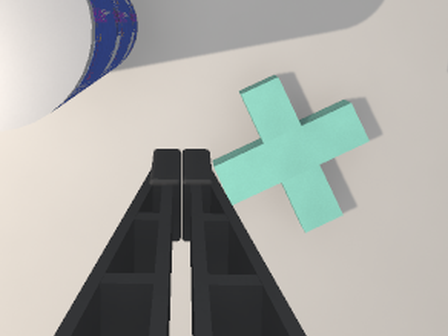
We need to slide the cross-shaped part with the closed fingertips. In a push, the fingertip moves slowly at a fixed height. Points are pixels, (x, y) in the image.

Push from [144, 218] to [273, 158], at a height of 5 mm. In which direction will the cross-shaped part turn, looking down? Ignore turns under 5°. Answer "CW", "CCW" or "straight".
straight
